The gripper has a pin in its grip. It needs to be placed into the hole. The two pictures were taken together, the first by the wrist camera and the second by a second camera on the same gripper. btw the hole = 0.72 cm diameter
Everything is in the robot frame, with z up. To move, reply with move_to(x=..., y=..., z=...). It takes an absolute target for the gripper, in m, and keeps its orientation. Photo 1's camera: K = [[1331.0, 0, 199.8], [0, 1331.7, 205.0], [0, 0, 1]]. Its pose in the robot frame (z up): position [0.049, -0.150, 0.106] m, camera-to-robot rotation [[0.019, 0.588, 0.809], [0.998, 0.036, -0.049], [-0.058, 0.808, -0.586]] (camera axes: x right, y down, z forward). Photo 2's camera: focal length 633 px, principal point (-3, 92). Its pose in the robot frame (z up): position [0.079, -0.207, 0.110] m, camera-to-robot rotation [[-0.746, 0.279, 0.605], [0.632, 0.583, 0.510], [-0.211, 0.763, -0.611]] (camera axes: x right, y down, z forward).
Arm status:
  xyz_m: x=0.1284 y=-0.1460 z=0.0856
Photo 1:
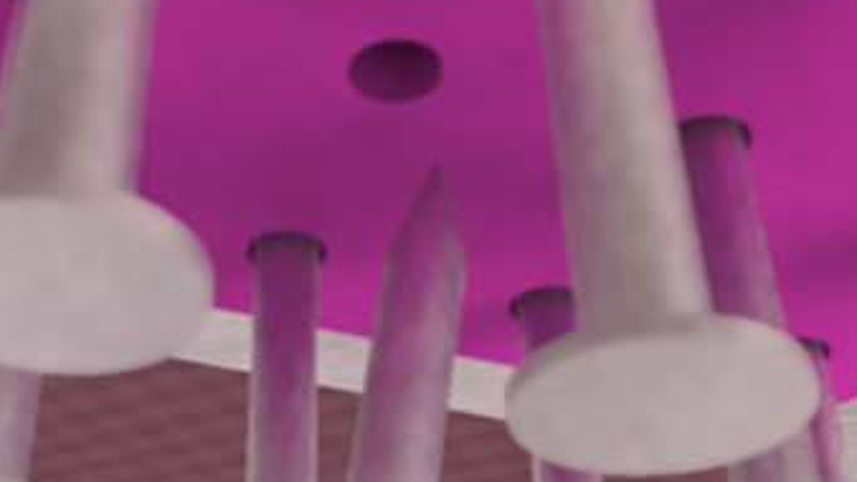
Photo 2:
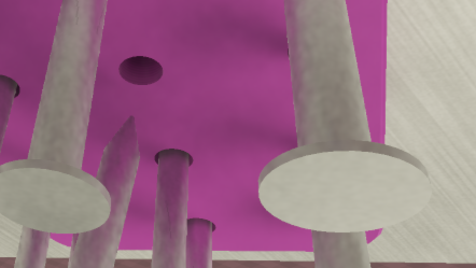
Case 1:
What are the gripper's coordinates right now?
x=0.1284 y=-0.1460 z=0.0856

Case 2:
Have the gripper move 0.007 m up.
move_to(x=0.1284, y=-0.1460, z=0.0926)

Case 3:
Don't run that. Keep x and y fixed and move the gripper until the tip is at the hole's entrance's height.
move_to(x=0.1284, y=-0.1460, z=0.0793)
